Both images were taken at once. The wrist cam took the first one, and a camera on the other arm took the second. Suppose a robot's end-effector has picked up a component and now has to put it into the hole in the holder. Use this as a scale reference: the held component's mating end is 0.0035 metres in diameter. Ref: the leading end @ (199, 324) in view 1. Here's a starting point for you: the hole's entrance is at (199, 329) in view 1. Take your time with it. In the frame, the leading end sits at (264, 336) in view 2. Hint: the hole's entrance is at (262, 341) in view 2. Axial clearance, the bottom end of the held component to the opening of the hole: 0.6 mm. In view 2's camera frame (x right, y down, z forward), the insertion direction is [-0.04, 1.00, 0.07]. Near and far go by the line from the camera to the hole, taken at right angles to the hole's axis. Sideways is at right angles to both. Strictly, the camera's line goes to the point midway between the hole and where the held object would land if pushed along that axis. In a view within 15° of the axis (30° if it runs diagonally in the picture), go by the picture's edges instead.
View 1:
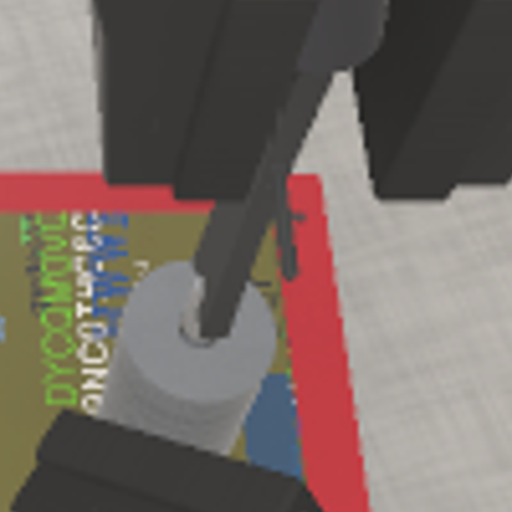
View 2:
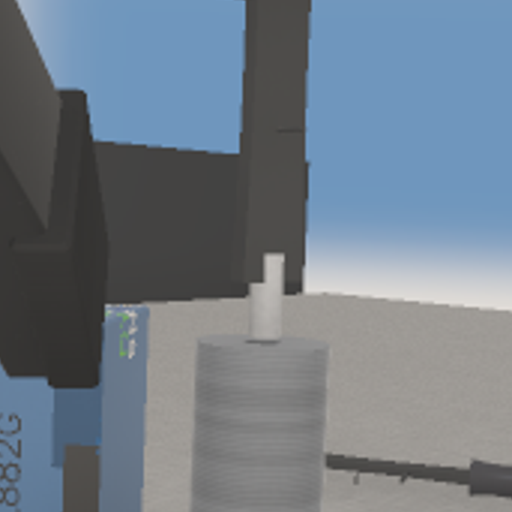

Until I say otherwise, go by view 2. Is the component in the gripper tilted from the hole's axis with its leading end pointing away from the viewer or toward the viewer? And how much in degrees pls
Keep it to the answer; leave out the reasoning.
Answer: 0°
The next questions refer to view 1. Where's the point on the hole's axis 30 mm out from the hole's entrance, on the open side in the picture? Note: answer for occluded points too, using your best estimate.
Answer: (255, 173)
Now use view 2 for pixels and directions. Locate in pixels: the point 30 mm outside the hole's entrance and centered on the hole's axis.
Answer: (274, 59)
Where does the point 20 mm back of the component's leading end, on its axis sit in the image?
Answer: (272, 149)
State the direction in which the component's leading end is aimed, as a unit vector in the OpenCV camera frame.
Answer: [-0.04, 1.00, 0.07]
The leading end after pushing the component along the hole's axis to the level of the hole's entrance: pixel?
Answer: (264, 341)
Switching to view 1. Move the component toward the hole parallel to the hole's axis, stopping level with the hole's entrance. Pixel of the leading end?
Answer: (199, 327)
